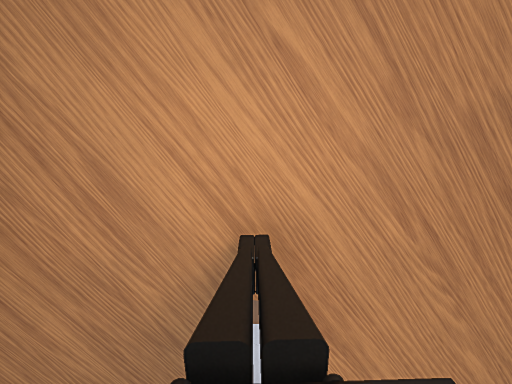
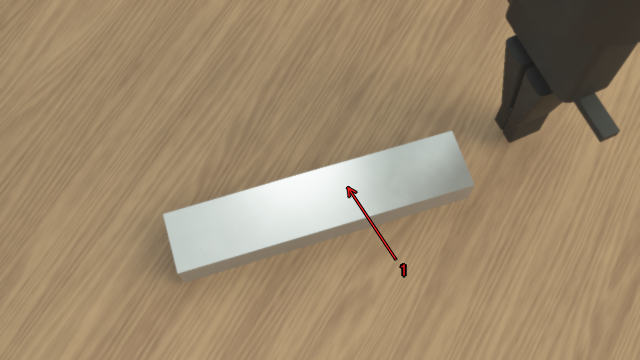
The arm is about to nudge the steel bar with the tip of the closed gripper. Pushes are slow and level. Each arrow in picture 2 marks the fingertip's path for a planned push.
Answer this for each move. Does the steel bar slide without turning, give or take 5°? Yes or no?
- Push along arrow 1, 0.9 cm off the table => No
